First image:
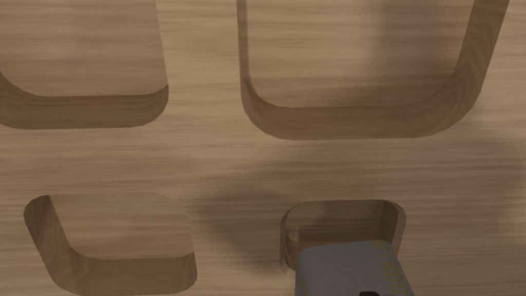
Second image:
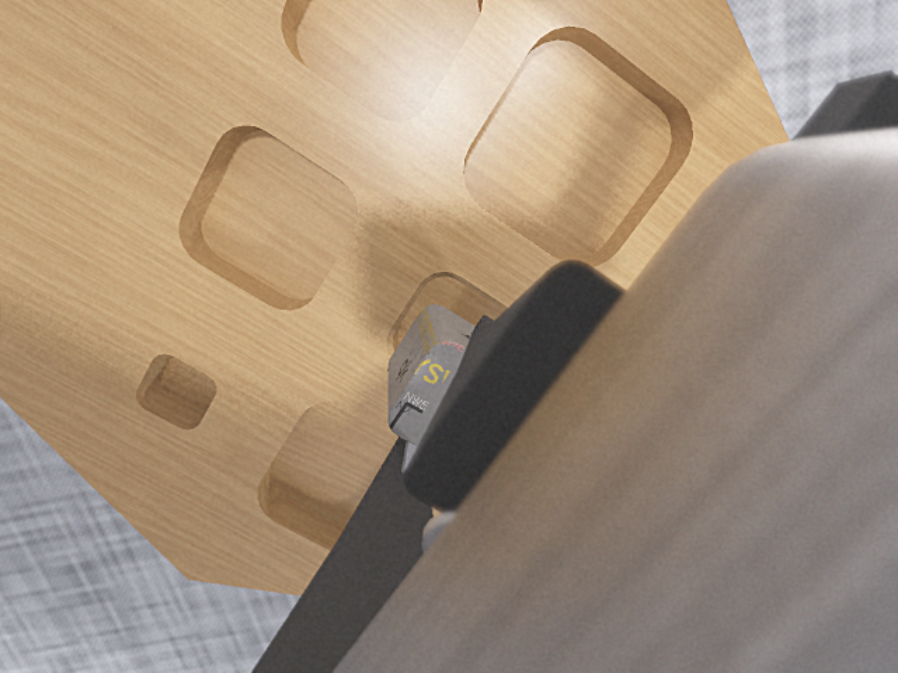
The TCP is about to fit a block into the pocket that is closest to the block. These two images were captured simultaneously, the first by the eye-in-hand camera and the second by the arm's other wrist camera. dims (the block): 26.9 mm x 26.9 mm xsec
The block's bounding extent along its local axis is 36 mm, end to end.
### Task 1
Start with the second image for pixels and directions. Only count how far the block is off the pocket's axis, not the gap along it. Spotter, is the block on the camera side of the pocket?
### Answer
No
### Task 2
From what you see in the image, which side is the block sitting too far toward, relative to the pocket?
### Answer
The left
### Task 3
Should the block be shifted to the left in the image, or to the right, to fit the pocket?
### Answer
It should be shifted to the right.
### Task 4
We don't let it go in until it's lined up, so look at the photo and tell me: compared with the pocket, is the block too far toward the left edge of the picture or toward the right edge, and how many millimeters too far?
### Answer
Toward the left edge, 3.0 mm
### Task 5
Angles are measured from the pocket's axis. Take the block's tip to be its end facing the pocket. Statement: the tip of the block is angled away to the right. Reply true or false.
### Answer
false
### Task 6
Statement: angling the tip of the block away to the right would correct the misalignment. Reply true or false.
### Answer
true
